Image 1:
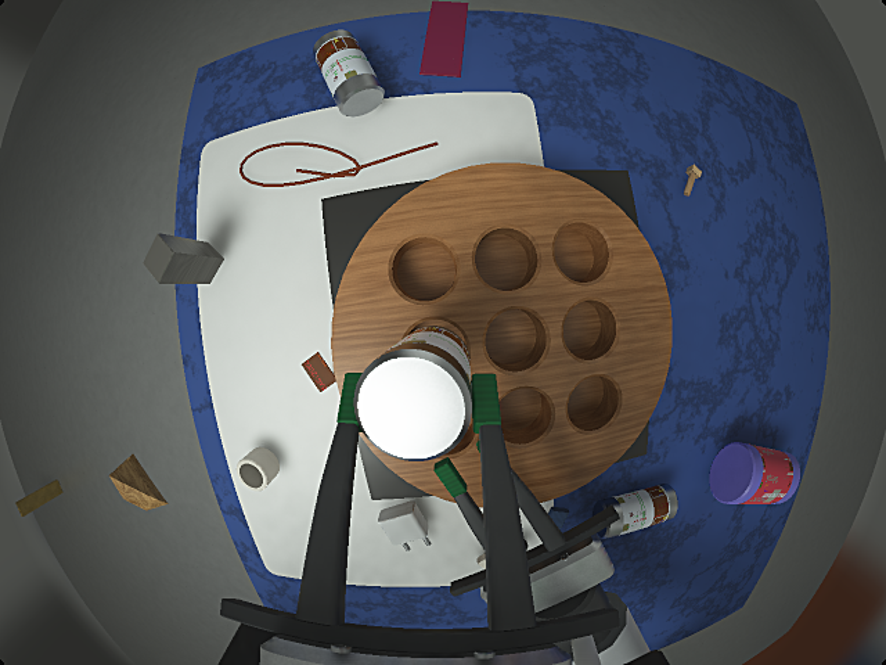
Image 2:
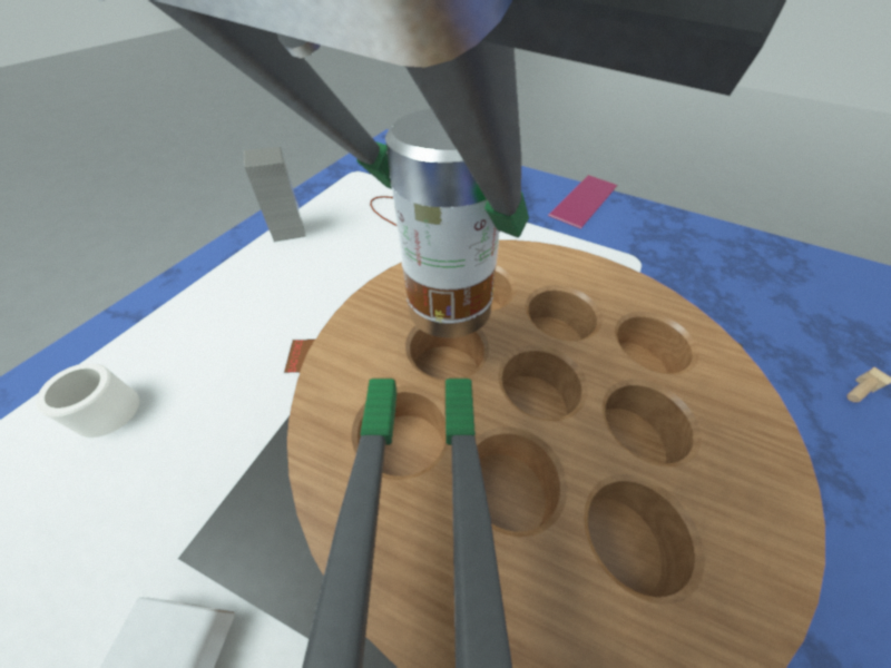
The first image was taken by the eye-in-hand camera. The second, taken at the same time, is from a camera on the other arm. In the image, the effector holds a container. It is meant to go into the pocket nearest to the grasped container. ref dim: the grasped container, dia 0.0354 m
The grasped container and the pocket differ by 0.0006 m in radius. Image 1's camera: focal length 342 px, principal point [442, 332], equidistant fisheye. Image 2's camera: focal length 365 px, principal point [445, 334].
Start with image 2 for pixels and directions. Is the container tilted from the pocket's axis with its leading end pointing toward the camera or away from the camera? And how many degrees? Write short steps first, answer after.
Leading end at [449, 309]
50 mm back along its center line: [448, 202]
If it were straight, that would be at [457, 204]
The difference has a component of 2.1 px away from the camera
At about 1.67 px/mm, that's 2.1 / 1.67 = 1.3 mm
Its back end leans asin(1.3 / 50) = 1° that way, so its leading end points toward the camera
So: 1° toward
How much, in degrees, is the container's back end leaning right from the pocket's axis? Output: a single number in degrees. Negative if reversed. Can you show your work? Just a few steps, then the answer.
Leading end at [449, 309]
50 mm back along its center line: [448, 202]
If it were straight, that would be at [457, 204]
The difference has a component of 9.5 px left
At about 3.06 px/mm, that's 9.5 / 3.06 = 3.1 mm
Its back end leans asin(3.1 / 50) = 4° that way, so its leading end points right
So: -4
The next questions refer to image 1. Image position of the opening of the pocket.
[435, 352]
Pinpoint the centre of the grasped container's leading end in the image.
[433, 360]
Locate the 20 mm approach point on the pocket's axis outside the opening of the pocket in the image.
[434, 358]
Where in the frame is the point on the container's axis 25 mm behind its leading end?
[428, 372]
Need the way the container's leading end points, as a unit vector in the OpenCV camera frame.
[0.07, -0.12, 0.99]
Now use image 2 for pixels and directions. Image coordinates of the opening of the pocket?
[447, 345]
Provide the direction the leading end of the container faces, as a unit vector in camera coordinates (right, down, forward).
[0.02, 0.66, 0.75]
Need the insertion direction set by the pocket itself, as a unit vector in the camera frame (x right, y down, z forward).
[-0.04, 0.63, 0.77]
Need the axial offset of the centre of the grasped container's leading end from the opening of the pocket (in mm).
25.3
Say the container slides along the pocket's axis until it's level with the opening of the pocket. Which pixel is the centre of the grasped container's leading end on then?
[447, 345]
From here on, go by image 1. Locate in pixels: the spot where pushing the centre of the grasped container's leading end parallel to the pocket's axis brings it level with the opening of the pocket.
[435, 352]
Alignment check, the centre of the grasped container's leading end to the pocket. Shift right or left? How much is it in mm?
0.0 mm
